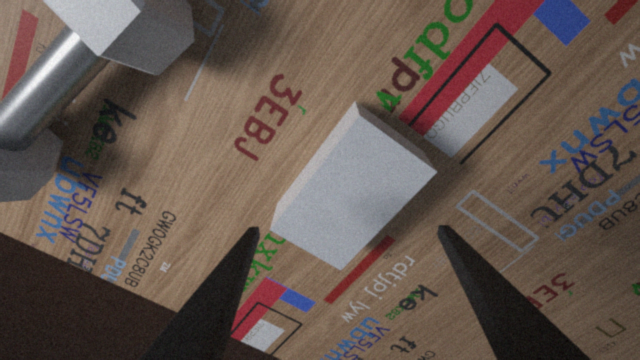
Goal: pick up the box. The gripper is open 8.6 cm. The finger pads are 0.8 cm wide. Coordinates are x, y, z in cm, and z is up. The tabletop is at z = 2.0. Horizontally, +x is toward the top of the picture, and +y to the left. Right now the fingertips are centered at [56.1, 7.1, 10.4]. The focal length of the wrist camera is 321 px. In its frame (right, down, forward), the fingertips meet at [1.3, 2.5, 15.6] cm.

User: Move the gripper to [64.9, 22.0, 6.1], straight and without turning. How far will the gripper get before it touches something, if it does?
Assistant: About 16.4 cm

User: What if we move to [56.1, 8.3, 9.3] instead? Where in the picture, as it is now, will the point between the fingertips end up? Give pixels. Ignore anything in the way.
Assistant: [323, 217]

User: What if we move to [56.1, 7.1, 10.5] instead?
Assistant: [347, 231]
